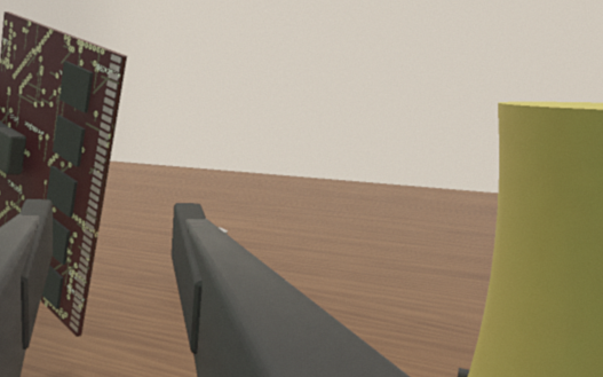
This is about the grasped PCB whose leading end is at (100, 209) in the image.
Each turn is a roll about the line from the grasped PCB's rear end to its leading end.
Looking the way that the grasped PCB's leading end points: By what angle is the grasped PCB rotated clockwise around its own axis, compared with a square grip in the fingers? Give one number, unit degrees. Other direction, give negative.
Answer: 3
